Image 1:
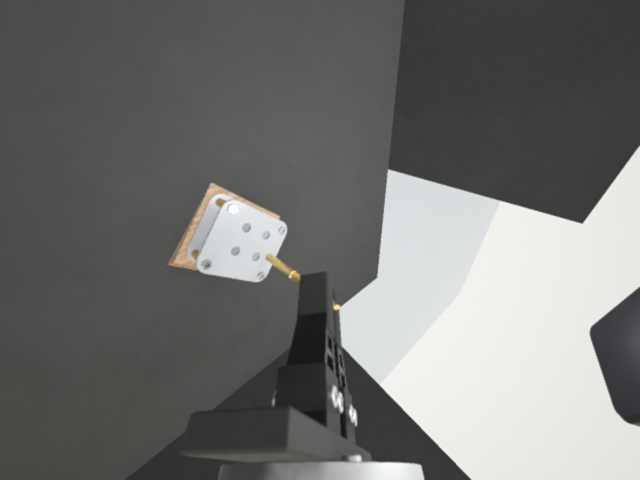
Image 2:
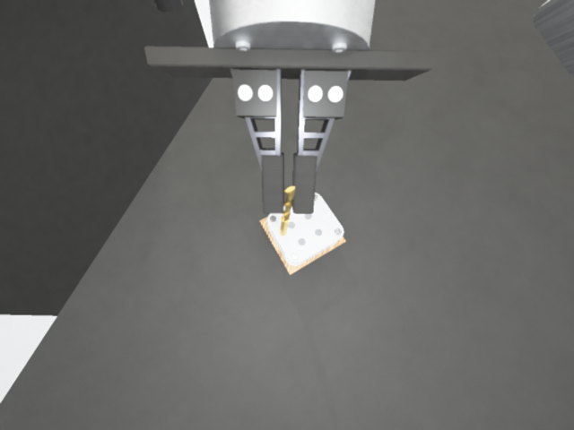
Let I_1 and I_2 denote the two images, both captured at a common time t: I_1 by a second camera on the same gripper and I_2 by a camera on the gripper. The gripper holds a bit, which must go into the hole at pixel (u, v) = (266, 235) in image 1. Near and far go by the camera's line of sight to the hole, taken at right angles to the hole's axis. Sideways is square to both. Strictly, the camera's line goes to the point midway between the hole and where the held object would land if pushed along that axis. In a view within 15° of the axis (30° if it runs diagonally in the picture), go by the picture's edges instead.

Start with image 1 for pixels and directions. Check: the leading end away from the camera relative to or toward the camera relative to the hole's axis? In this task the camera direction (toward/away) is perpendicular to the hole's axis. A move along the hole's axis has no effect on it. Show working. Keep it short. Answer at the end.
Image 1: leading end at [268, 256], hole at [266, 235]
Image 2: leading end at [283, 233], hole at [301, 241]
Let g be the gap along the axis, d the offset away from image 1's camera, and s the offset downward in image 1
s ≈ 10.9 mm
In image 1 it looks 8.4 mm out along the axis: 0.61 g + 0.79 d - 0.05 s = 8.4
In image 2 it looks 0.6 mm out along the axis: 0.25 g - 0.66 d + 0.71 s = 0.6
Solving: g = 0.4 mm, d = 11.0 mm
Answer: Away
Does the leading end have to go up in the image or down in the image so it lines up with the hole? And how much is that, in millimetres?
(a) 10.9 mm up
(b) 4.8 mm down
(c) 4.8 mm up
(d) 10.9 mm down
a
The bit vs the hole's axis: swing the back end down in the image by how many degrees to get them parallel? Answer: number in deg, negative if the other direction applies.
-2
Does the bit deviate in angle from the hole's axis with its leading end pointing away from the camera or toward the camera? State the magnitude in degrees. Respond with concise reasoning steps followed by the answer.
If it were straight, the bit would be seen about 41° from end-on
It's seen about 38° from end-on
Its back end leans 41 - 38 = 3° toward the camera, so its leading end points away from the camera
Answer: Away, 3°
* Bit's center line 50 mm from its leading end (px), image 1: [317, 292]
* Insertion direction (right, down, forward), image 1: [-0.70, -0.32, 0.64]
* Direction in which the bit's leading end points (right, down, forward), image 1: [-0.65, -0.32, 0.69]
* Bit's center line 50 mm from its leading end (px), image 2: [288, 202]
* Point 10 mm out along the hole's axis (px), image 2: [303, 238]
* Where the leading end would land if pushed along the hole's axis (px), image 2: [283, 233]
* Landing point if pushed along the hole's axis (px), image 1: [268, 256]
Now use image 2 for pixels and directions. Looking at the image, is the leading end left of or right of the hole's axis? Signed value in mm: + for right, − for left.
-15.0
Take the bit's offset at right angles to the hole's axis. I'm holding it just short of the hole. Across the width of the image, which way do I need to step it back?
To the right.
